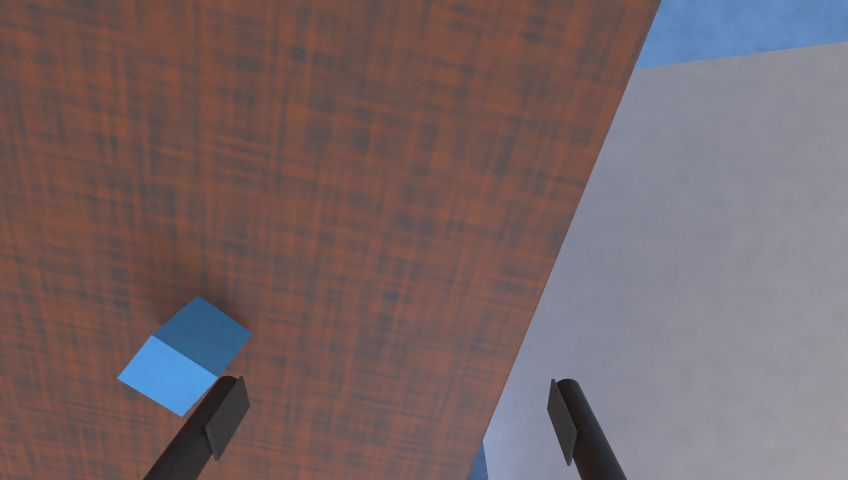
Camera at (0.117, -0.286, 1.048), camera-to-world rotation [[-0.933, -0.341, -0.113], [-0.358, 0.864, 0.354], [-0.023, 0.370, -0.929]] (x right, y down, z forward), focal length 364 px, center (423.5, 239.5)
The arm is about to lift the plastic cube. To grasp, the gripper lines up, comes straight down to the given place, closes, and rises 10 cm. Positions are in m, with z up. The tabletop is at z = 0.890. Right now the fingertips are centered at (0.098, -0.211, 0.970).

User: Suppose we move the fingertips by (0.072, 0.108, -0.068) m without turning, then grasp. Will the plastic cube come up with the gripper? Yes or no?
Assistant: No
